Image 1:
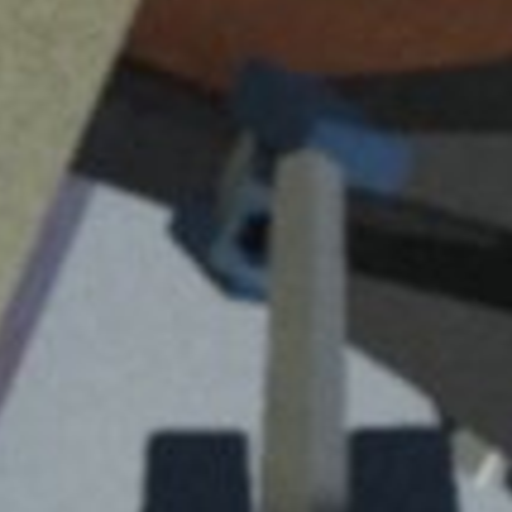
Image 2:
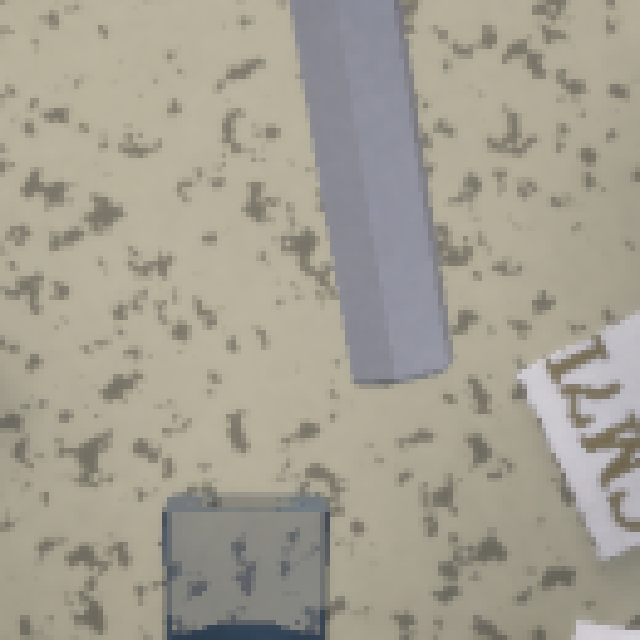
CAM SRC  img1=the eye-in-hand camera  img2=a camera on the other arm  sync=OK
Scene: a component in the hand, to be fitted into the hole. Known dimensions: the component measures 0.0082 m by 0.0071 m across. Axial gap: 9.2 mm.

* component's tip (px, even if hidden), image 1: x=307, y=177
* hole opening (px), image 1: x=266, y=240
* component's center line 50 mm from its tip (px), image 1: x=303, y=443
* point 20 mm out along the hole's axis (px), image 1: x=264, y=298
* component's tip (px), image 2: x=404, y=377
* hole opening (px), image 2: x=246, y=503
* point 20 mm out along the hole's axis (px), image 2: x=246, y=225
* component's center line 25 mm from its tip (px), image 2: x=348, y=19
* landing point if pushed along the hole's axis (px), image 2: x=402, y=502
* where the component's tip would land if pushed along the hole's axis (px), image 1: x=306, y=156
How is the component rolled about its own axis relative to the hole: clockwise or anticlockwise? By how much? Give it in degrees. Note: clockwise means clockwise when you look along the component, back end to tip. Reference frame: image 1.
anticlockwise, 15.7°
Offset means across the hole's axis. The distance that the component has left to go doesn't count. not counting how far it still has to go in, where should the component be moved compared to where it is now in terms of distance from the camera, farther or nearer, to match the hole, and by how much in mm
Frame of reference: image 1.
farther, 10.6 mm
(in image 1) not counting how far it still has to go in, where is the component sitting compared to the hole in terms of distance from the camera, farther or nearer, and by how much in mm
nearer, 10.6 mm
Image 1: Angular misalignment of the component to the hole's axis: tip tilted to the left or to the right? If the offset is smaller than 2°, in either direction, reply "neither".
neither
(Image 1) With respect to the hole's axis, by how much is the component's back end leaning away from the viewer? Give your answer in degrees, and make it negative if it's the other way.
+11.1
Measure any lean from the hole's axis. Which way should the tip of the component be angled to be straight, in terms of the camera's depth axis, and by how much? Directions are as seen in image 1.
Away from the camera, 11.1°
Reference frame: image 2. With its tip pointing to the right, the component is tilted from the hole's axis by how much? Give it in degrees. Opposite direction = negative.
+10.2
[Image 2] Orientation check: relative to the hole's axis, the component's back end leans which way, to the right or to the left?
left
